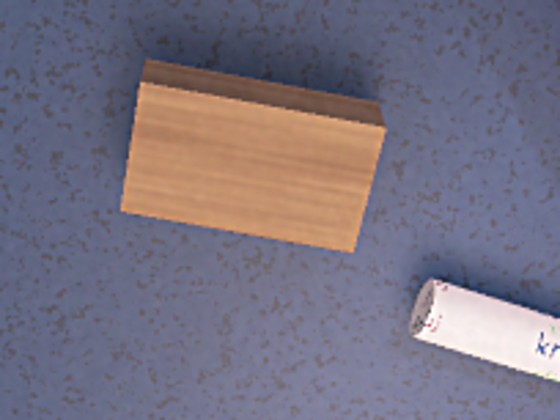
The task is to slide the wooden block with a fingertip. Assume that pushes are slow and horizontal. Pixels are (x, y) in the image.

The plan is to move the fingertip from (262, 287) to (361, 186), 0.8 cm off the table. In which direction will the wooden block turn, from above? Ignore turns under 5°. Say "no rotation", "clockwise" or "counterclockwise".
counterclockwise
